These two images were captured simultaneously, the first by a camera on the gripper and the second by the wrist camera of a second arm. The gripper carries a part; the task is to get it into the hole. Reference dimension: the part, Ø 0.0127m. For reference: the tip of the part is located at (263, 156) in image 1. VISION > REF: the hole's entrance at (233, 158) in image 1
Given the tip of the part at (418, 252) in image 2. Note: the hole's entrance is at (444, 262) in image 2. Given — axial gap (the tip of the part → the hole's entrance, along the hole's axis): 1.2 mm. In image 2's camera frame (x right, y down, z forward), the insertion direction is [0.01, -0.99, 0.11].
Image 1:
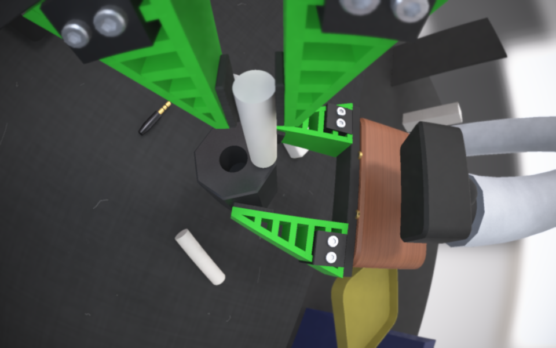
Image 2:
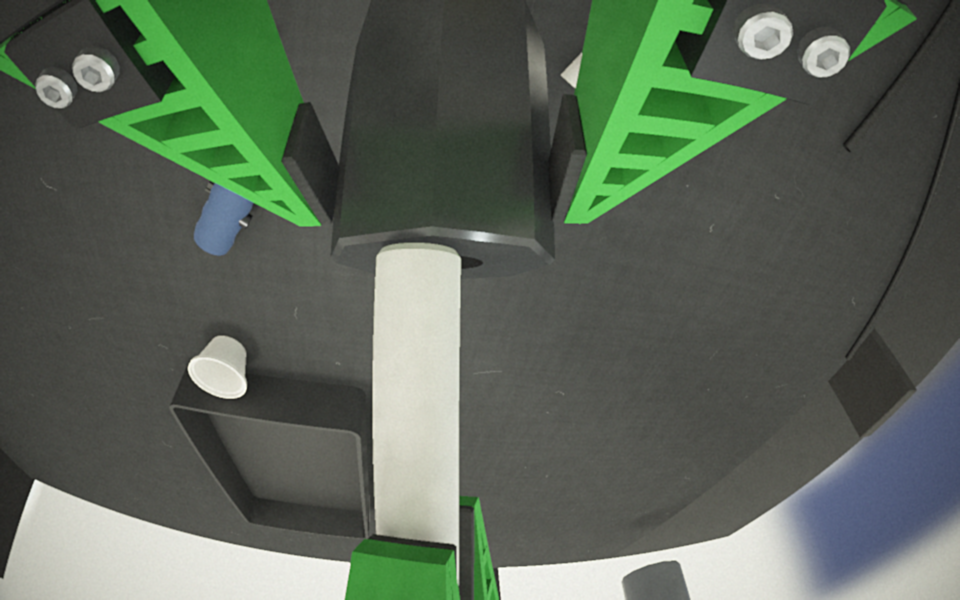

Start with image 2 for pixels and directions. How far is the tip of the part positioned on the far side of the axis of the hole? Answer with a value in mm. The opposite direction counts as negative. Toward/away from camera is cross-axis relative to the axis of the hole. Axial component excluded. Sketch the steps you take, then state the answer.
Image 2: tip at (418, 252), hole at (444, 262)
Image 1: tip at (263, 156), hole at (233, 158)
Let g be the gap along the axis, d the offset away from image 2's camera, and s the offset to the right in image 2
s ≈ -4.4 mm
In image 2 it looks -1.6 mm out along the axis: 0.98 g + 0.19 d + 0.01 s = -1.6
In image 1 it looks 13.5 mm across the axis (right is positive): -0.75 d - 0.66 s = 13.5
Solving: g = 1.2 mm, d = -14.1 mm
=> -14.1
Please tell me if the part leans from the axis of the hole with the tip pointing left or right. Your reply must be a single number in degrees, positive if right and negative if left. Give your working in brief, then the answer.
Tip at (418, 252)
30 mm back along its center line: (415, 451)
If it were straight, that would be at (416, 451)
The difference has a component of 0.6 px left
At about 6.69 px/mm, that's 0.6 / 6.69 = 0.1 mm
Its tail end leans asin(0.1 / 30) = 0° that way
=> 0
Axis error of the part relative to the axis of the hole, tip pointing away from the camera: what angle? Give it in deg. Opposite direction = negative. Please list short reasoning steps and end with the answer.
If it were straight, the part would be seen about 78° from end-on
It's seen about 77° from end-on
Its tail end leans 78 - 77 = 1° towards the camera, so its tip points away from the camera
=> 1
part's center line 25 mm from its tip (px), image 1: (260, 130)
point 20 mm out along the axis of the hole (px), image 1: (224, 140)
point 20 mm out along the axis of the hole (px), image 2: (443, 372)
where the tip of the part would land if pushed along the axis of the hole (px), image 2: (419, 244)
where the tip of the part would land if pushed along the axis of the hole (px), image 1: (263, 156)
